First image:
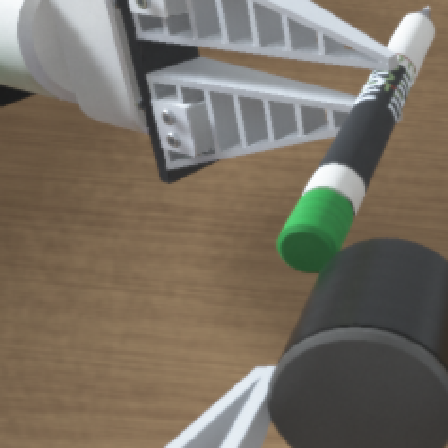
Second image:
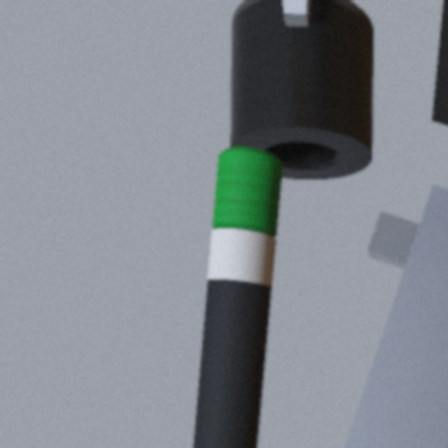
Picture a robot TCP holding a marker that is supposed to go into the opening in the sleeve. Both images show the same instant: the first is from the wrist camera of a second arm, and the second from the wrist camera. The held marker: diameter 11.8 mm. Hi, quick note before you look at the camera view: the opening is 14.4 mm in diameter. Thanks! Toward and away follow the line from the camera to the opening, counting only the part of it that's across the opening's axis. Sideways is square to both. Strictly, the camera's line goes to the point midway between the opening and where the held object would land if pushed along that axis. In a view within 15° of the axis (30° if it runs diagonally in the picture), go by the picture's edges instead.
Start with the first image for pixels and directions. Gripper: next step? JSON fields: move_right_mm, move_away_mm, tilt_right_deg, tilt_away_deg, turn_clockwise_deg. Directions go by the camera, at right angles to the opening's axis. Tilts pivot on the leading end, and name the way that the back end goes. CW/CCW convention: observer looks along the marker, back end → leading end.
{"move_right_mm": 18.8, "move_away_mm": 0.2, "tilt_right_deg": 0, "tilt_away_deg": 5, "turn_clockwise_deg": 0}
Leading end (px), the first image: (305, 252)
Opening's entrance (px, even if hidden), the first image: (392, 306)
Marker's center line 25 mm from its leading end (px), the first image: (340, 183)
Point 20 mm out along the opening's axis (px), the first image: (408, 249)
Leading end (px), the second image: (251, 156)
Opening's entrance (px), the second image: (302, 156)
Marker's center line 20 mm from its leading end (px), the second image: (241, 265)
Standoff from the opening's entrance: 6 mm
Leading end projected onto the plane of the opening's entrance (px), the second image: (252, 121)
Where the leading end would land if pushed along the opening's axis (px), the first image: (295, 271)
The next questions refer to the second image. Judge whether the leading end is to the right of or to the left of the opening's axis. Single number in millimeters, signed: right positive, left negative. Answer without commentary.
-10
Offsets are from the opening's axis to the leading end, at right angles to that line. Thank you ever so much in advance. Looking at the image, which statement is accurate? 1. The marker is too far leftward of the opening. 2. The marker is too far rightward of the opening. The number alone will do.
1
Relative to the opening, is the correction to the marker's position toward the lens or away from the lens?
Away from the lens
